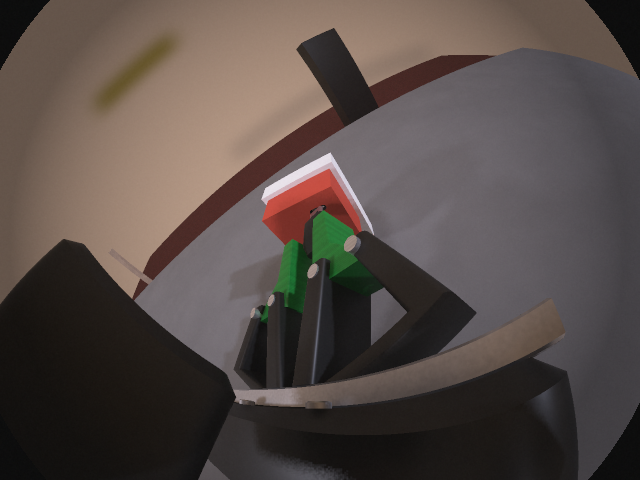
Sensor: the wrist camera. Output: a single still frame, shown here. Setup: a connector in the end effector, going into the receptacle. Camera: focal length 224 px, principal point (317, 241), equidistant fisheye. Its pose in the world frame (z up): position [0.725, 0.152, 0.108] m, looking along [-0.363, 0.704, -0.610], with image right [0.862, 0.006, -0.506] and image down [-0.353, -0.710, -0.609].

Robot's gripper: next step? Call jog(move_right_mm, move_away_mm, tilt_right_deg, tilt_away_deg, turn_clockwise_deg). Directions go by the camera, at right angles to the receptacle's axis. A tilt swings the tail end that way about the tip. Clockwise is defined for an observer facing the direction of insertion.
jog(0.8, 0.3, 0, 0, 20)
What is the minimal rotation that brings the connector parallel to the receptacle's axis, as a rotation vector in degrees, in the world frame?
[0, 0, 0]
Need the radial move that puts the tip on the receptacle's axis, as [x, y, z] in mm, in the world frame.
[0.5, 0.0, -0.7]
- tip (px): (316, 211)
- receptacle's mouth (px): (318, 209)
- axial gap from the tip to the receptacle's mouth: 2 mm
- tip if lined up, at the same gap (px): (318, 212)
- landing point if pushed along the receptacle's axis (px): (316, 209)
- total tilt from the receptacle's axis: 0°
